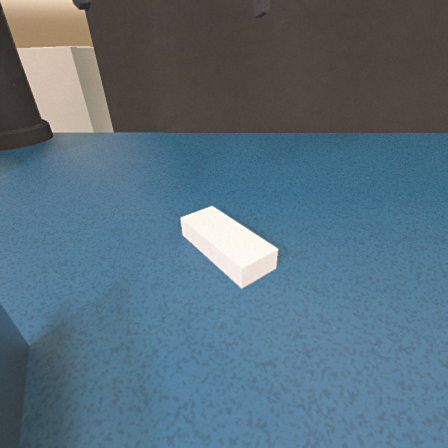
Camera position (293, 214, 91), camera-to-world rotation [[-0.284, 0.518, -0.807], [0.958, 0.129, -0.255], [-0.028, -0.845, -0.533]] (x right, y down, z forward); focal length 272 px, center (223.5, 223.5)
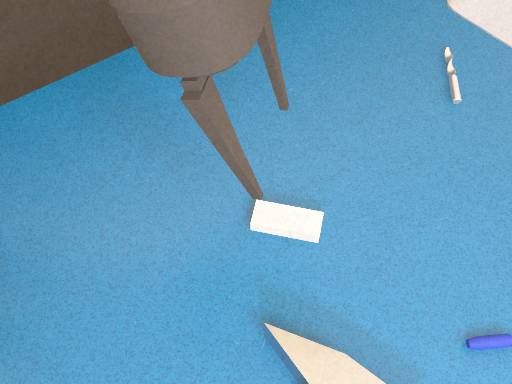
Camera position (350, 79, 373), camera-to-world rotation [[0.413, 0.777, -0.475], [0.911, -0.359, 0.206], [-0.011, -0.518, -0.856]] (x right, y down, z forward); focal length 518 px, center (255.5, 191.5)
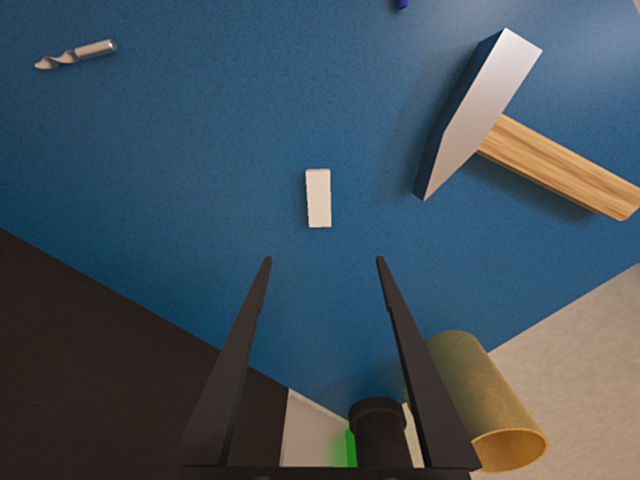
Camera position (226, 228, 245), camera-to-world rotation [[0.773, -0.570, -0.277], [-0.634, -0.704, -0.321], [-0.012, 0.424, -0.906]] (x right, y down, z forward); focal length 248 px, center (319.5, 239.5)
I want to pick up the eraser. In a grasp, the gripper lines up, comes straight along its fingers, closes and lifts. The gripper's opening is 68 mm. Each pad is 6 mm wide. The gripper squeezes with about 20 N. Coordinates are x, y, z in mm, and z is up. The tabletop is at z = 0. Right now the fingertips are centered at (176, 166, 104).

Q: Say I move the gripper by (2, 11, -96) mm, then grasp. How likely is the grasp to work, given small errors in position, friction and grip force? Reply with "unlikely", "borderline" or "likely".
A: likely

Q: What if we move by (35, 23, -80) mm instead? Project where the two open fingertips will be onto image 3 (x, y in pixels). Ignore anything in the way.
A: (299, 174) and (376, 174)

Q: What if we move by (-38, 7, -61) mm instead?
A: (249, 243) and (324, 243)
